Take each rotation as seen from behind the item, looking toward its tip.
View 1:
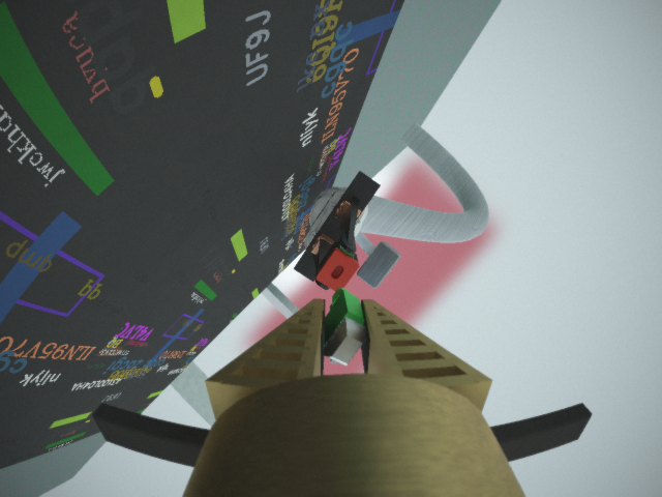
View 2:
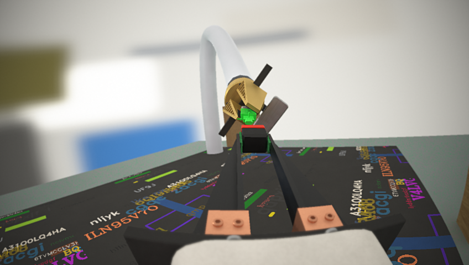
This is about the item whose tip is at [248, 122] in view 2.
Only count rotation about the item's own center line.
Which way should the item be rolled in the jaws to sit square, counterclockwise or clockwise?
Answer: Counterclockwise
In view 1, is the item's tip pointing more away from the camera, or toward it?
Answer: Away
